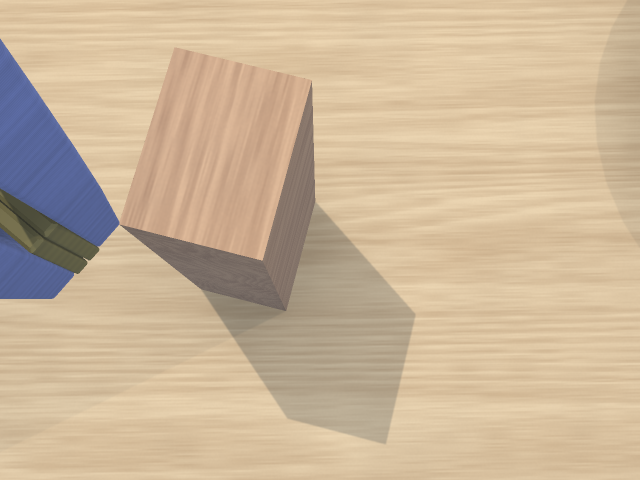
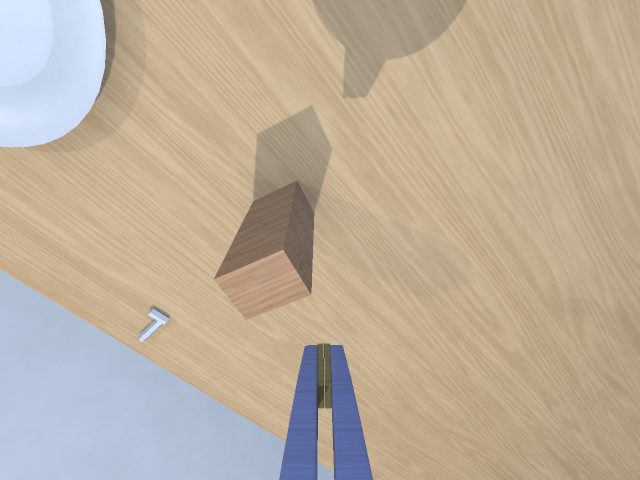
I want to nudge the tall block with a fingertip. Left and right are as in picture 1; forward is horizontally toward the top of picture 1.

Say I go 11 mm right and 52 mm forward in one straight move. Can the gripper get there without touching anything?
Yes
